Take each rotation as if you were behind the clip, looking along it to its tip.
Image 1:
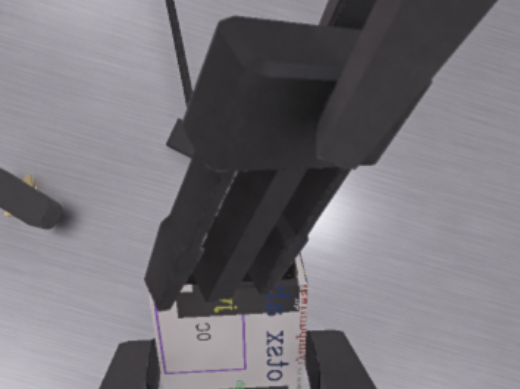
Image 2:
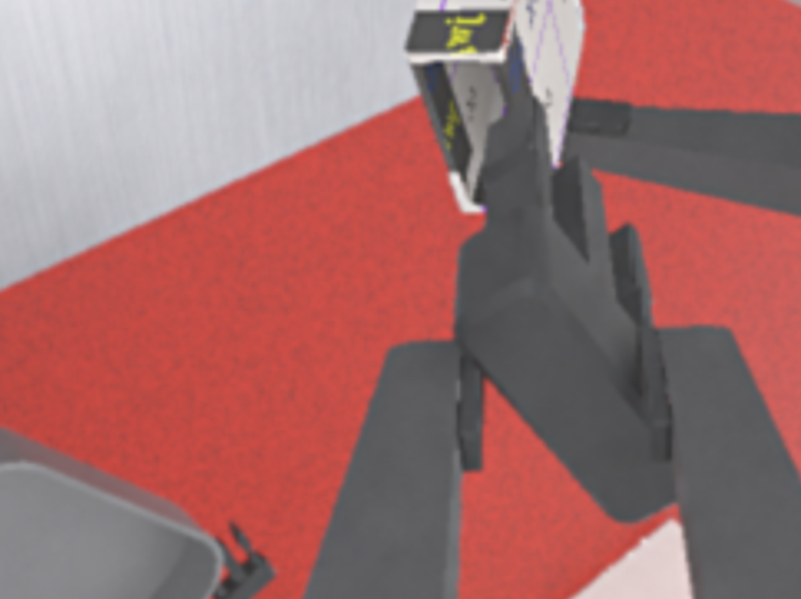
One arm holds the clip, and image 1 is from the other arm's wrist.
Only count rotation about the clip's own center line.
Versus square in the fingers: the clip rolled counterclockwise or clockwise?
counterclockwise
